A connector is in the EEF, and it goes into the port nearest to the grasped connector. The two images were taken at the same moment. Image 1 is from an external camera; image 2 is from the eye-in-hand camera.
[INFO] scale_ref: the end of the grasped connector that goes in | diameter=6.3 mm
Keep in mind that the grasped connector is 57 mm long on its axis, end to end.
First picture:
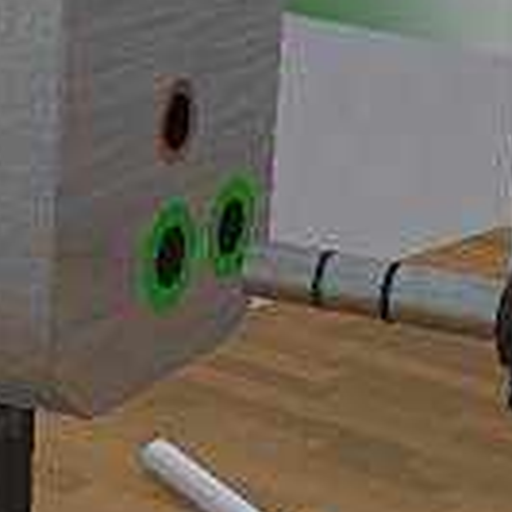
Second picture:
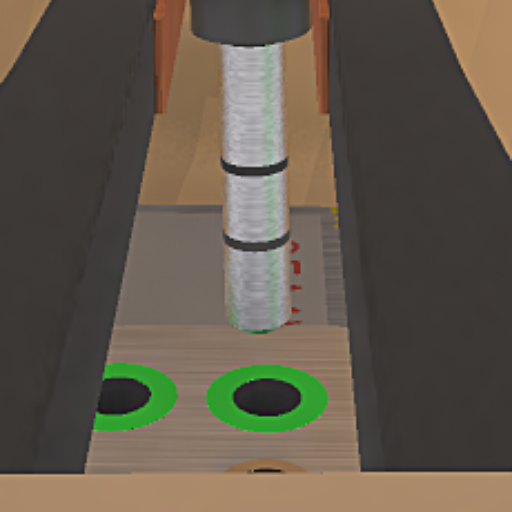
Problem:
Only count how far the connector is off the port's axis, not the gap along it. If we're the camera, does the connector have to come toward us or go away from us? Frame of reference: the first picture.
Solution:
toward us

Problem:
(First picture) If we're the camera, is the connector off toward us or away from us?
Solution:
away from us

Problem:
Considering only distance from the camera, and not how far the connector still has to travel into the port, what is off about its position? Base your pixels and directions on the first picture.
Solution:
It is too far from the camera

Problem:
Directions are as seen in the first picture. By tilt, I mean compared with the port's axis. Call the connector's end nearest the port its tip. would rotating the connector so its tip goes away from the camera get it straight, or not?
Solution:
yes
